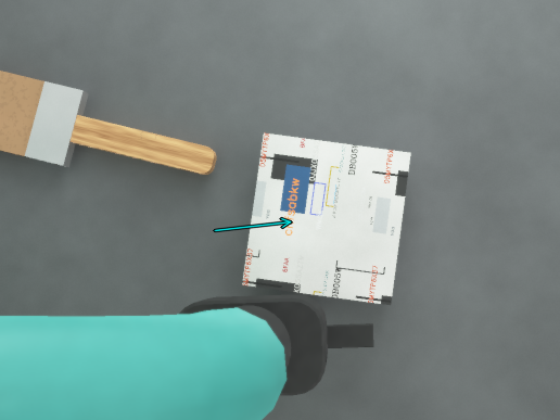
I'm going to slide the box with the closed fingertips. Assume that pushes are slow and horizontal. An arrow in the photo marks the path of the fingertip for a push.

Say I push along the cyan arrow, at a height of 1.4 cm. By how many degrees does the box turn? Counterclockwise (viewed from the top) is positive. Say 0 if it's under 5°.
0
